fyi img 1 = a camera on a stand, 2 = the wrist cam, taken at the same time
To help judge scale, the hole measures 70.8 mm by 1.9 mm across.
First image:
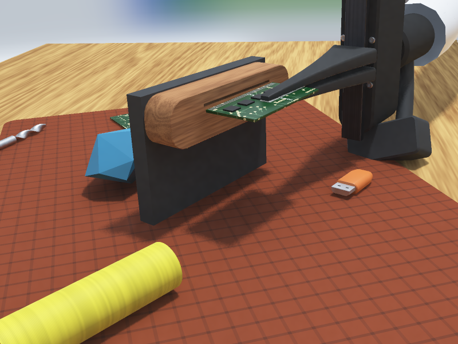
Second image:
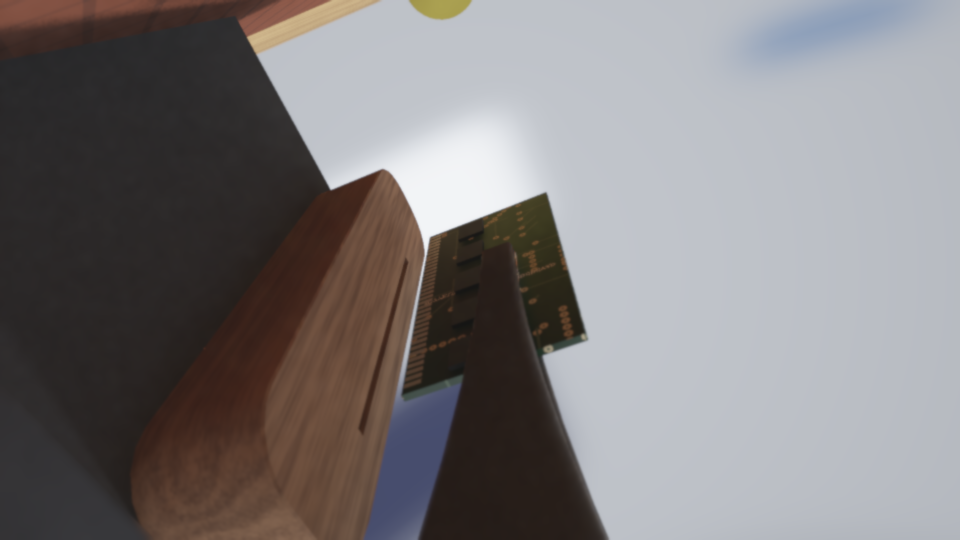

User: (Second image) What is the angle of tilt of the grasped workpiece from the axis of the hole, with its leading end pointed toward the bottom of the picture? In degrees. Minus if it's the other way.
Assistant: 0
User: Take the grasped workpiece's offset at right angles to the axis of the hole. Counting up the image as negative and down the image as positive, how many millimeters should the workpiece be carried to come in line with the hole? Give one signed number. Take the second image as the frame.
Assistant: +3.0 mm
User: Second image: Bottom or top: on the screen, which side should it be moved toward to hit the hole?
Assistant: bottom
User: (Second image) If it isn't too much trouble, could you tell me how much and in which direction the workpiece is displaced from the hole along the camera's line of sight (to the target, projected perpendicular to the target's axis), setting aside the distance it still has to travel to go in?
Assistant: 5.9 mm away from the camera
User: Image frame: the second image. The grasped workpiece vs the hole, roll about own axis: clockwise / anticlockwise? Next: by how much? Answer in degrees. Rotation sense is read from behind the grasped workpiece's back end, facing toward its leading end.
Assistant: Anticlockwise, 1 degree
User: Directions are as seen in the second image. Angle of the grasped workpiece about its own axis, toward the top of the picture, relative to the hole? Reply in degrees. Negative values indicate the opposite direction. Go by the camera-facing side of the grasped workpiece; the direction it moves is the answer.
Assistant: -1
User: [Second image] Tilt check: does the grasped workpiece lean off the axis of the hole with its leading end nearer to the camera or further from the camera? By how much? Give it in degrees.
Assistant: 0 degrees
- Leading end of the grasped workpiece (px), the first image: [241, 96]
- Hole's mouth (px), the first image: [238, 92]
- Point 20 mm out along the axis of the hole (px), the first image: [264, 96]
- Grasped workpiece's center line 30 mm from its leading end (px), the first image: [280, 103]
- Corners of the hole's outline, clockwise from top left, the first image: [204, 103], [268, 79], [268, 82], [205, 106]
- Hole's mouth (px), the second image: [389, 326]
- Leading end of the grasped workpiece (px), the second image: [419, 301]
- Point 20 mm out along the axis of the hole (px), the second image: [469, 297]
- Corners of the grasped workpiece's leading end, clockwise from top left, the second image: [428, 239], [431, 243], [404, 397], [401, 390]
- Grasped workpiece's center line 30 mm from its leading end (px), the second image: [537, 258]
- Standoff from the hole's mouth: 7.0 mm
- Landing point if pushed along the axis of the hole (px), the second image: [393, 311]
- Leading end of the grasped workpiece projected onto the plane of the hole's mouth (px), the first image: [232, 94]
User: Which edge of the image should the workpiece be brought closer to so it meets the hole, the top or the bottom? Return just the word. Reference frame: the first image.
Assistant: top
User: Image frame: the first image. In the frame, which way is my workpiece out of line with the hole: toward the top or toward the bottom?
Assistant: bottom
